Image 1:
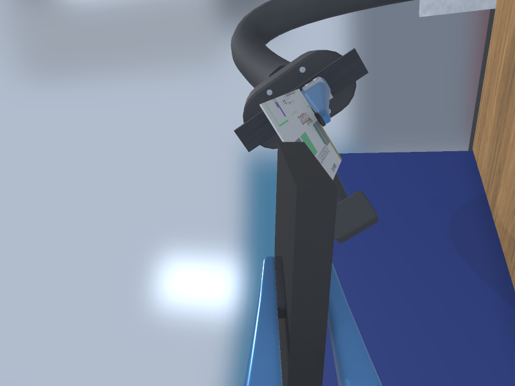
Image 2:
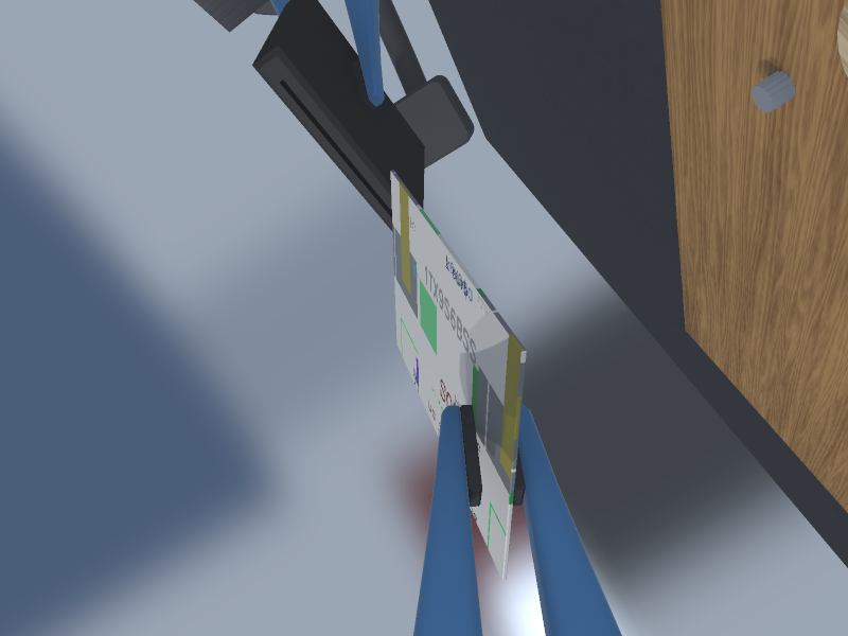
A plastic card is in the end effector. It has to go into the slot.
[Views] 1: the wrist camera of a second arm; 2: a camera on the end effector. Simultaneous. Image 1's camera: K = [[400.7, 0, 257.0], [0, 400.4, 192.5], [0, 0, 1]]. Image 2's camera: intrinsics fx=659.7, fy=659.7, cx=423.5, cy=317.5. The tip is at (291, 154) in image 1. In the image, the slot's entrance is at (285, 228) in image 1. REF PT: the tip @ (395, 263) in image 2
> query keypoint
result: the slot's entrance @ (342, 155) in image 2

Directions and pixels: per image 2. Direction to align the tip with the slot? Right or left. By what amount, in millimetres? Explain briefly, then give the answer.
Tip at (395, 263), slot at (342, 155)
Gap along the axis ≈ 32.9 mm
Pushed straight in, it lands at (399, 201)
Its miss has a component of 63.1 px right
Scale that way ≈ 3.25 px/mm
Offset = 63.1 / 3.25 = 19.4 mm
So: 19.4 mm left
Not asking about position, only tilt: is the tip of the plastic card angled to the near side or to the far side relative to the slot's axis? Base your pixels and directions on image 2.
far side
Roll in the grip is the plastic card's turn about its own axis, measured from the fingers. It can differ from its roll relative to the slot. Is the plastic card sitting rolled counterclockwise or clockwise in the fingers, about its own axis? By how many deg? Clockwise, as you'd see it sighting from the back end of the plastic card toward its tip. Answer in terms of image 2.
1° counterclockwise
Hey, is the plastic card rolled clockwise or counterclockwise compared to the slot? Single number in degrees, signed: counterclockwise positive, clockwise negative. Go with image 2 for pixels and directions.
-35
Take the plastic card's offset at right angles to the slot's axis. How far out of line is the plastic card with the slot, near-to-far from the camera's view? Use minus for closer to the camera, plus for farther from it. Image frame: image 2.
+12.9 mm
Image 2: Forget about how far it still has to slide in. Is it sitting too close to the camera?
No
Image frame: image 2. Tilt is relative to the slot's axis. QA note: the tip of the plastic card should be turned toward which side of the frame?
Right
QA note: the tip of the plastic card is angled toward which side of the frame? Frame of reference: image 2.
Left
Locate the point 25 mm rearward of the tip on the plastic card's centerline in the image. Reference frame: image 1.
(302, 143)
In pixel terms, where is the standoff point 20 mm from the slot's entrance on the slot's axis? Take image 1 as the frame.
(281, 211)
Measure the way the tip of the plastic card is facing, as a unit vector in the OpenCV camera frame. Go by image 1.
[-0.30, 0.32, -0.90]
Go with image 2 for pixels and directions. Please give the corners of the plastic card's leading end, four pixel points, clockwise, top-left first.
(390, 175), (393, 175), (399, 339), (396, 340)
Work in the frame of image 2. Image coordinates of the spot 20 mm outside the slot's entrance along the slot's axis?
(335, 189)
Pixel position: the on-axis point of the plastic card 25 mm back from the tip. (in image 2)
(419, 307)
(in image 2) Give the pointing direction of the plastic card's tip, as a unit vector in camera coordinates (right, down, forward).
[-0.27, -0.50, 0.82]
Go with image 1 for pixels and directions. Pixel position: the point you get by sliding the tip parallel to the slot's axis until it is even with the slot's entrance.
(300, 173)
